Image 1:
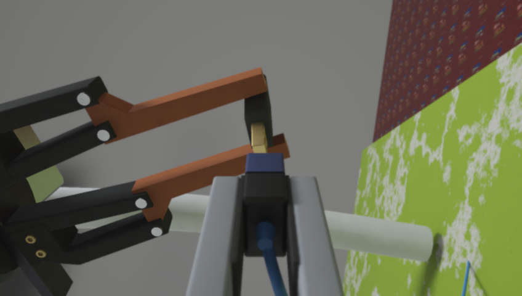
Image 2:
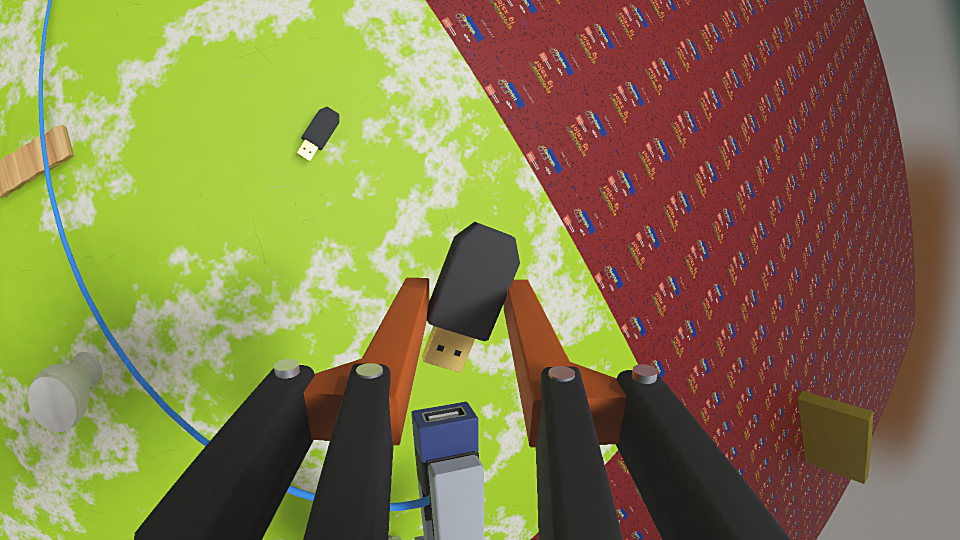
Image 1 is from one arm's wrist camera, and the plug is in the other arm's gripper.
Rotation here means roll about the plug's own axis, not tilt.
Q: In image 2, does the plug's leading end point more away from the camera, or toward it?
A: away
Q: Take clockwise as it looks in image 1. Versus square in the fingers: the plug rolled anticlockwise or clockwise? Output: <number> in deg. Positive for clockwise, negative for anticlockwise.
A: +11
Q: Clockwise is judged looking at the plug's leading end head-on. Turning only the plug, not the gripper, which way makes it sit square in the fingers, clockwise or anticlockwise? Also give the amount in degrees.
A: 11 deg anticlockwise
